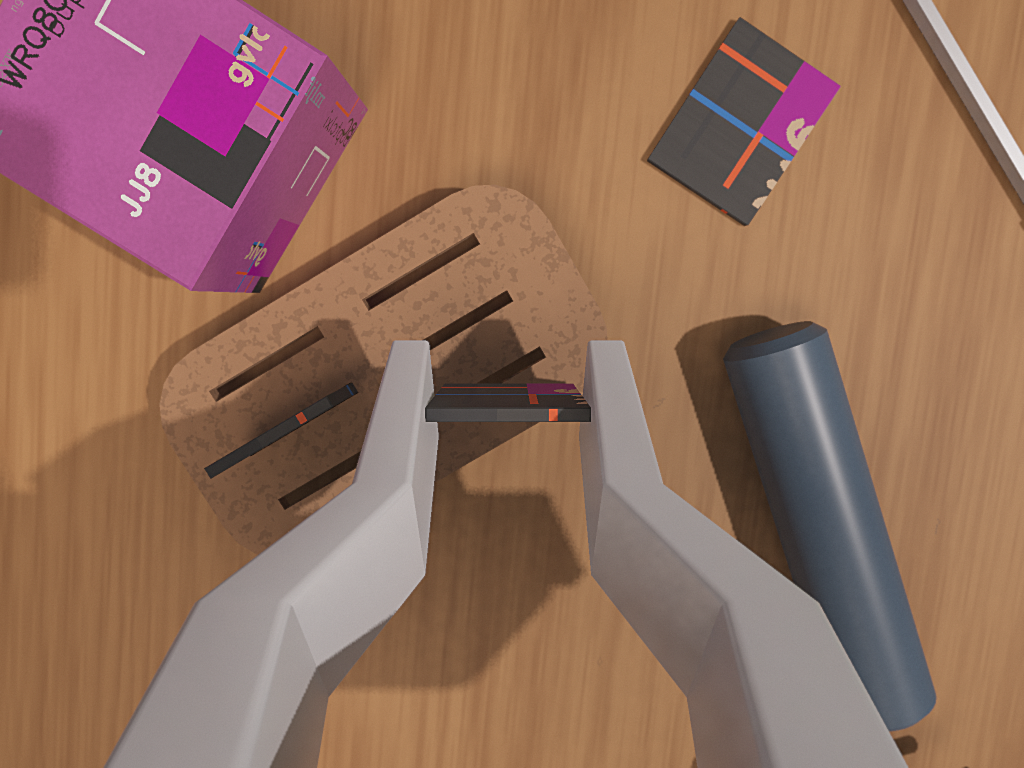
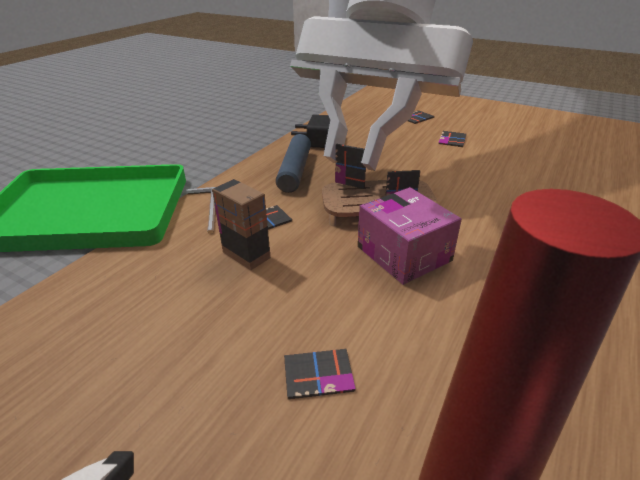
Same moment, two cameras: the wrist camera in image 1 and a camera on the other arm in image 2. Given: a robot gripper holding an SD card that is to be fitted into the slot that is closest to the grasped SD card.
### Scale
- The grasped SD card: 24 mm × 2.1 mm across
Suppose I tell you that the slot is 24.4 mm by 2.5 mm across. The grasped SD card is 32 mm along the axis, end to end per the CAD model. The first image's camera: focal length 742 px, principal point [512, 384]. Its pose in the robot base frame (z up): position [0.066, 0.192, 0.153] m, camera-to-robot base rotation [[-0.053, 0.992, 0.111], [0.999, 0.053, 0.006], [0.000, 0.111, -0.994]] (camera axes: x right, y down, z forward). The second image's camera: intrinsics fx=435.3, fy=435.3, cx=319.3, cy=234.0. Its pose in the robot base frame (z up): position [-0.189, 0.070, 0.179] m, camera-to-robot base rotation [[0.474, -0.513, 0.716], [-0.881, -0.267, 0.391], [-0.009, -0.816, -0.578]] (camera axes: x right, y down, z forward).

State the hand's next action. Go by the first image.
Twist the SD card 30° counterclockwise, as seen from its tail end. Move the SD card 4 mm left and 1 mm toward the top of the picture. Then guide it straight in.
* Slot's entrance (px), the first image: [487, 384]
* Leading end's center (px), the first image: [508, 388]
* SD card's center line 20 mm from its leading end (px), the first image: [508, 403]
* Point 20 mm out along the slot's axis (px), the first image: [483, 397]
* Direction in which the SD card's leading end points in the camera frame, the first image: [0.00, -0.11, 0.99]
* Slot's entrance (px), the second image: [354, 188]
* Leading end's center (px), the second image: [349, 185]
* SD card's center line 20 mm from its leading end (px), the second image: [350, 161]
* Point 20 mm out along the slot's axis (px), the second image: [355, 165]
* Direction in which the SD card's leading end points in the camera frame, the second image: [0.01, 0.82, 0.58]
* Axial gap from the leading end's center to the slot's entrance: 2 mm
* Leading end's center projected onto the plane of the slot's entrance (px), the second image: [349, 187]
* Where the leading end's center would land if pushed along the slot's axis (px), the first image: [509, 387]
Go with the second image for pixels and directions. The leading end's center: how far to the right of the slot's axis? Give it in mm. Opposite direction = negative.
-4
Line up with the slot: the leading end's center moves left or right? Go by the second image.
Right
